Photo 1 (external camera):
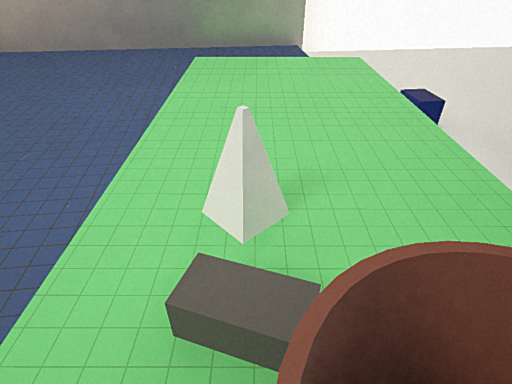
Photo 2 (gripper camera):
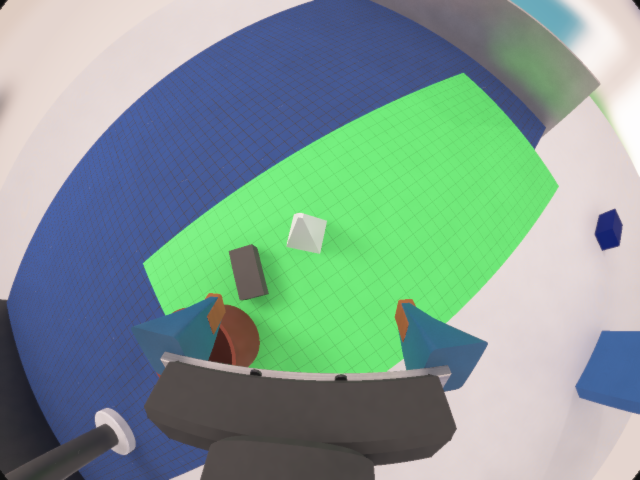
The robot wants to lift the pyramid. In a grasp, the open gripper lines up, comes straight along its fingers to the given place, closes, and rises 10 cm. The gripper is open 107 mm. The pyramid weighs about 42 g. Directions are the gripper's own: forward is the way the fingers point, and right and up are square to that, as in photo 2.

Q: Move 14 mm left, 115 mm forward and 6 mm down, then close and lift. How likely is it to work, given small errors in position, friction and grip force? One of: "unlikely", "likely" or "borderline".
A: unlikely

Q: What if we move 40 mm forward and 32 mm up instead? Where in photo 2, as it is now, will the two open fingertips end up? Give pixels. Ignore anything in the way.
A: (236, 233) and (389, 236)

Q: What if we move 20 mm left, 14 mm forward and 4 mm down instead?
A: (206, 293) and (361, 301)

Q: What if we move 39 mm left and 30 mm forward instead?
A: (193, 275) and (332, 282)

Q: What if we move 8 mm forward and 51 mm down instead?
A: (241, 348) and (381, 353)

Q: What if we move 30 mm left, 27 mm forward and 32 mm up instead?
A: (191, 239) and (347, 242)

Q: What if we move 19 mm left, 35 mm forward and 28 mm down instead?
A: (224, 302) and (356, 308)

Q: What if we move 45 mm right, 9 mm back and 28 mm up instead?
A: (290, 276) and (478, 275)

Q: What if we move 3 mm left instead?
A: (220, 302) and (391, 308)
